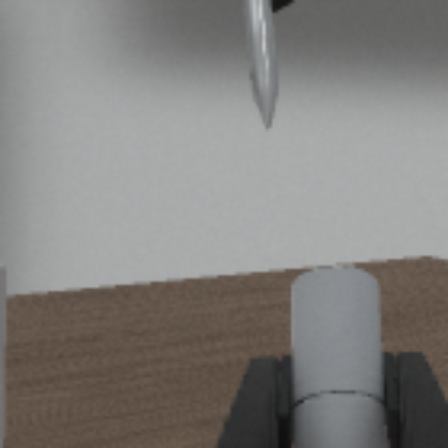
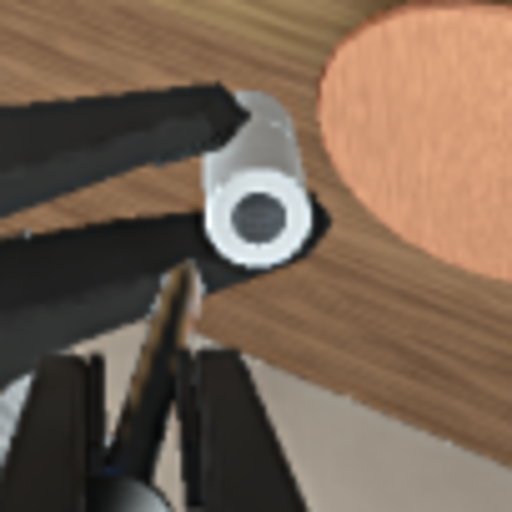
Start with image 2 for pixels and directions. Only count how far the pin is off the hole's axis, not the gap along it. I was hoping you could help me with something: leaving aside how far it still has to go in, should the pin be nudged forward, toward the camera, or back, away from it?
back
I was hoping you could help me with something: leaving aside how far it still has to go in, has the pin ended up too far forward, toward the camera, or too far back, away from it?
forward
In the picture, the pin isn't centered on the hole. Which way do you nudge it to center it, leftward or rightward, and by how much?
Rightward, 8.1 mm
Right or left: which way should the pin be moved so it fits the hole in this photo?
right
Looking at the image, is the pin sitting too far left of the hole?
Yes
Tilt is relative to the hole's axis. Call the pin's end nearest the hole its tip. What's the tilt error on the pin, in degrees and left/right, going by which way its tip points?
7° right
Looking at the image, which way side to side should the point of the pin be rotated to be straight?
Left
